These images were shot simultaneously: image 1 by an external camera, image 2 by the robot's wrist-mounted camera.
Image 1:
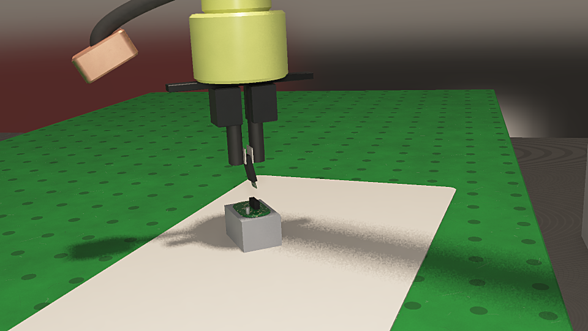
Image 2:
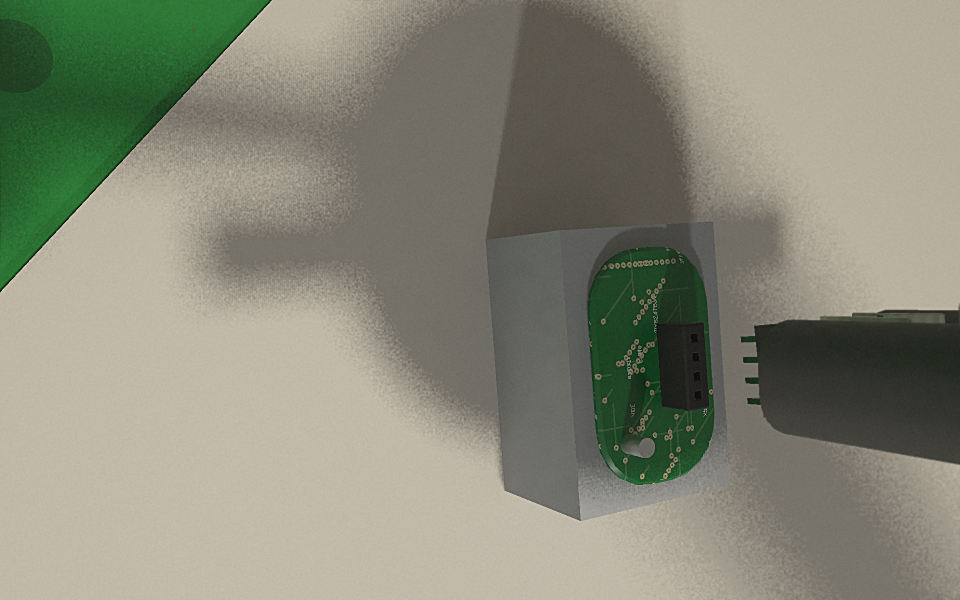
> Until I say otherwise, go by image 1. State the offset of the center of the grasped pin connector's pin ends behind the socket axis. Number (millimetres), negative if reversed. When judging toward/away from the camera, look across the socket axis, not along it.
+0.4
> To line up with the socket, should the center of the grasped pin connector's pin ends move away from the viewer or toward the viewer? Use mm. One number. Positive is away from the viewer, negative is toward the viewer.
-0.4
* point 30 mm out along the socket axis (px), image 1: (252, 167)
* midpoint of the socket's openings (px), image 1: (254, 199)
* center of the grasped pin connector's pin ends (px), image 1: (254, 187)
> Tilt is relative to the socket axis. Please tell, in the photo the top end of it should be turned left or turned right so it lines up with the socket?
right
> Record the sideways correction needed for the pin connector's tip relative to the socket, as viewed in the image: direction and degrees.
Left, 12°
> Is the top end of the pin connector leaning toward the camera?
No
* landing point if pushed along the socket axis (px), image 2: (702, 365)
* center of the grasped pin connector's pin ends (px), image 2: (746, 370)
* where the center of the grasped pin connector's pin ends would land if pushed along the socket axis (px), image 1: (255, 199)
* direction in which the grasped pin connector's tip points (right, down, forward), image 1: [0.25, 0.94, 0.23]
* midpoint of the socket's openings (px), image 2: (697, 366)
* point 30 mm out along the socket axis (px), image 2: (831, 380)
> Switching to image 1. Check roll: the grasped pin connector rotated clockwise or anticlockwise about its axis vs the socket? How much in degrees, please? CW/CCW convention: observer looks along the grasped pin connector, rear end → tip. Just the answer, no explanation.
1° clockwise
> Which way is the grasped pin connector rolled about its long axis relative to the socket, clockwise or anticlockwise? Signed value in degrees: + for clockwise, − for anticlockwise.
+1
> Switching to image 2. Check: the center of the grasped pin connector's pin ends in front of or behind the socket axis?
behind
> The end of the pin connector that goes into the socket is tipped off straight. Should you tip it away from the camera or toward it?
toward
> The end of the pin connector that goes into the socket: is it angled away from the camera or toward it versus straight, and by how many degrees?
Away from the camera, 11°
